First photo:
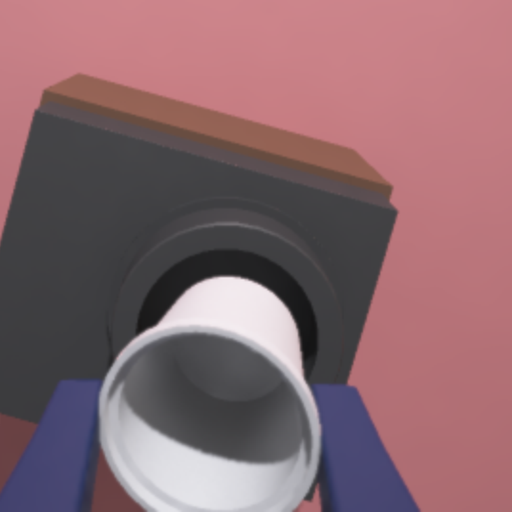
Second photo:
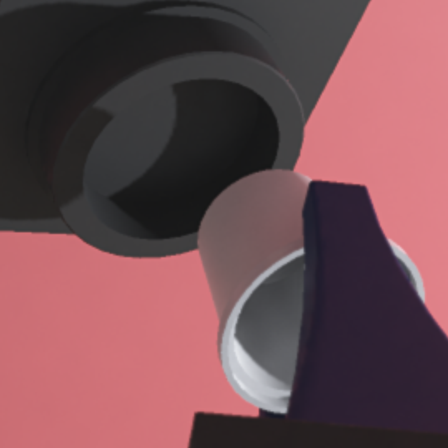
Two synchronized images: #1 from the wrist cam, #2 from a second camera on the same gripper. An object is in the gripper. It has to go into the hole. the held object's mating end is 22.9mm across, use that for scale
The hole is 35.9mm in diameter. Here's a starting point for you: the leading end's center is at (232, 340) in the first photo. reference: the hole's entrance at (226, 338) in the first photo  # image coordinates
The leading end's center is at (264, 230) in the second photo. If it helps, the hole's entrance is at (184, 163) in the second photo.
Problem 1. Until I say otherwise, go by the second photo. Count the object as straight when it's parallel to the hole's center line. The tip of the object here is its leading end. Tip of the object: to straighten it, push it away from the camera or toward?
Toward
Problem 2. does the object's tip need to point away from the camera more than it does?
no
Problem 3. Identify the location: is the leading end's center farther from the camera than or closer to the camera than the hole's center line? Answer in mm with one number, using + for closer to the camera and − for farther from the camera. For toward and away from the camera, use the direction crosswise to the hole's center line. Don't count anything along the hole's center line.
-4.0
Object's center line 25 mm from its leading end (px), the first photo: (205, 430)
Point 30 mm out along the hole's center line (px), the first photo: (231, 423)
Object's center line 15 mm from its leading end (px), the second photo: (298, 284)
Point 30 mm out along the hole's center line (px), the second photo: (247, 288)
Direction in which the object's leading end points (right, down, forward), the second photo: [-0.31, -0.45, 0.84]
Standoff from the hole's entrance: 18.3 mm
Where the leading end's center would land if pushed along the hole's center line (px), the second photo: (225, 159)
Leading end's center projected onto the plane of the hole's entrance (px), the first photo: (229, 299)
